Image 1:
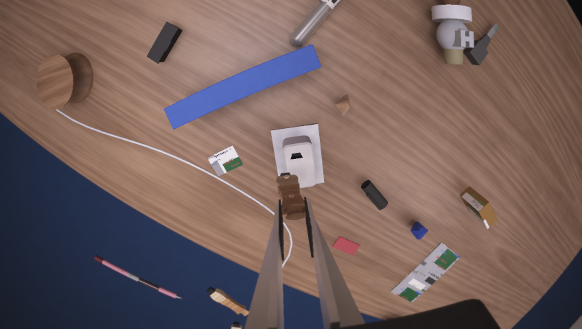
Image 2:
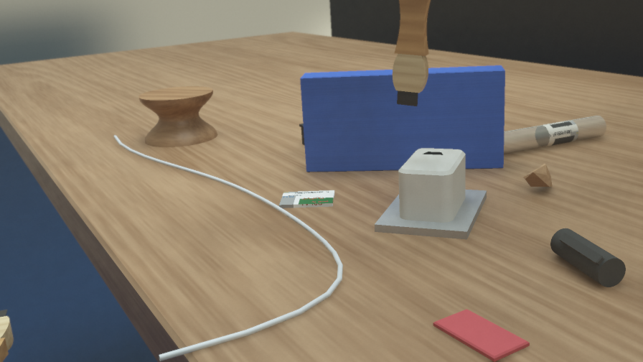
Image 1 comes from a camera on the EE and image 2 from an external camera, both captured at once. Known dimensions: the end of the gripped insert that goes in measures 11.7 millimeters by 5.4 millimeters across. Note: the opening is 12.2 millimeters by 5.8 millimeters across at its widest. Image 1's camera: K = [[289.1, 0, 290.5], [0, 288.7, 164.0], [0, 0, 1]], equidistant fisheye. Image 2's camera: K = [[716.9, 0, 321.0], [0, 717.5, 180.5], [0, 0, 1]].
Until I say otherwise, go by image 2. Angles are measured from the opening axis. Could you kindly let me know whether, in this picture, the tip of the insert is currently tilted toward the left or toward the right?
The tip is tilted toward the left.

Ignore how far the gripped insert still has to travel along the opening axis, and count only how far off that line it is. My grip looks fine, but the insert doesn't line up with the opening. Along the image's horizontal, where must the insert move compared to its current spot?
To the right of it.

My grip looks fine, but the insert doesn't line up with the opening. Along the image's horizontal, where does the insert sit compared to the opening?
To the left of it.

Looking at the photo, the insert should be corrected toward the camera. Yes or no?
No
